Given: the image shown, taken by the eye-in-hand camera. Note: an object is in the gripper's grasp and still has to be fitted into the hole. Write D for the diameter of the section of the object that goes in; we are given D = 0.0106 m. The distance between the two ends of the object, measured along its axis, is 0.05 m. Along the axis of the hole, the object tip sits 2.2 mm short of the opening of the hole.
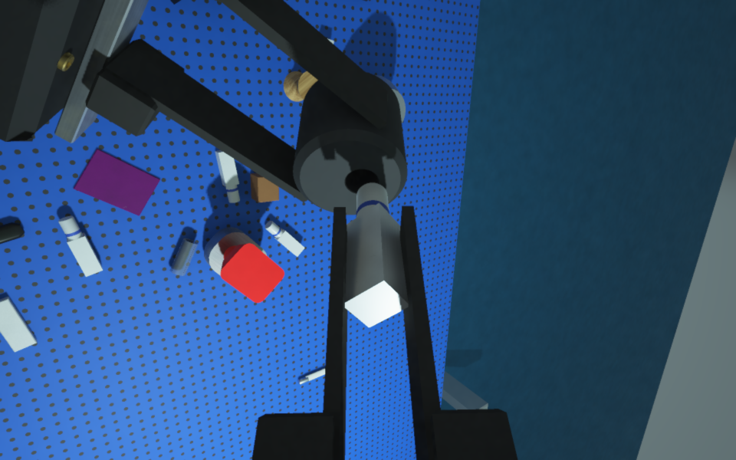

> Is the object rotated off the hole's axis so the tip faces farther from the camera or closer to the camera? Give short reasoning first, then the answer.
Tip at [372, 195]
50 mm back along its center line: [376, 304]
If it were straight, that would be at [376, 330]
The difference has a component of 21.4 px closer to the camera
At about 1.9 px/mm, that's 21.4 / 1.9 = 11.3 mm
Its back end leans asin(11.3 / 50) = 13° that way, so its tip points farther from the camera
Final answer: Farther
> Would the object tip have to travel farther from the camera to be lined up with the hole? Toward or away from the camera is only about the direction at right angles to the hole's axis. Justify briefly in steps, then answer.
Tip at [372, 195], hole at [361, 182]
Gap along the axis ≈ 2.2 mm
Pushed straight in, it lands at [371, 191]
Its miss has a component of 9.2 px farther from the camera
Scale that way ≈ 2.13 px/mm
Offset = 9.2 / 2.13 = 4.3 mm
Final answer: No
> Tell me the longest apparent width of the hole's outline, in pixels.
33 px
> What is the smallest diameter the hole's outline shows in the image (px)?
24 px
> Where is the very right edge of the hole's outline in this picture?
[378, 181]
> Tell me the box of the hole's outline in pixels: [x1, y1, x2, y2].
[345, 169, 378, 193]
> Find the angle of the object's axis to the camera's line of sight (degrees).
32°
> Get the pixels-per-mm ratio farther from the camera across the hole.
2.2
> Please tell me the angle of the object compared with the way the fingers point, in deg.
11°
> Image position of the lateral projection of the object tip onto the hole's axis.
[361, 186]
